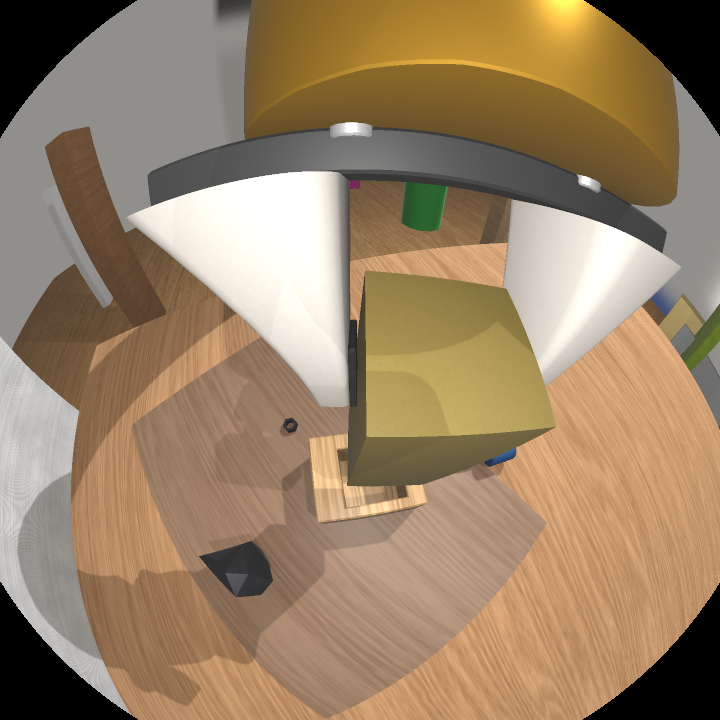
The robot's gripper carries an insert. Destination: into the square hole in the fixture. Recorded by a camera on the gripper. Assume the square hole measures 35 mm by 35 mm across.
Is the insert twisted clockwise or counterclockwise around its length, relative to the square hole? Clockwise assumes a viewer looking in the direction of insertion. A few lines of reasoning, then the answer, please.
Across its bottom, its midline runs from (347, 449) to (420, 449)
Matched to the square hole, that would run from (348, 455) to (419, 443)
So it's rolled about 9° clockwise
=> Clockwise

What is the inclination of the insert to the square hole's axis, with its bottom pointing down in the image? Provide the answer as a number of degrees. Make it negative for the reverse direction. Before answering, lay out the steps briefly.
Bottom at (384, 449)
50 mm back along its center line: (415, 408)
If it were straight, that would be at (402, 395)
The difference has a component of 12.9 px down in the image
At about 3.32 px/mm, that's 12.9 / 3.32 = 3.9 mm
Its top leans asin(3.9 / 50) = 4° that way, so its bottom points up in the image
=> -4

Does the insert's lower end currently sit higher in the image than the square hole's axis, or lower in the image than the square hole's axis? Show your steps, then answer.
Bottom at (384, 449), square hole at (371, 473)
Gap along the axis ≈ 39.0 mm
Pushed straight in, it lands at (378, 469)
Its miss has a component of 4.1 px up in the image
Scale that way ≈ 1.67 px/mm
Offset = 4.1 / 1.67 = 2.5 mm
=> Higher

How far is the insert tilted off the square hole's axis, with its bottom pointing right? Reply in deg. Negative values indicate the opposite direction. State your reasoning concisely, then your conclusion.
Bottom at (384, 449)
50 mm back along its center line: (415, 408)
If it were straight, that would be at (402, 395)
The difference has a component of 11.5 px right
At about 3.65 px/mm, that's 11.5 / 3.65 = 3.2 mm
Its top leans asin(3.2 / 50) = 4° that way, so its bottom points left
=> -4
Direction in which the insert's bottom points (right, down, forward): [-0.08, 0.53, 0.84]
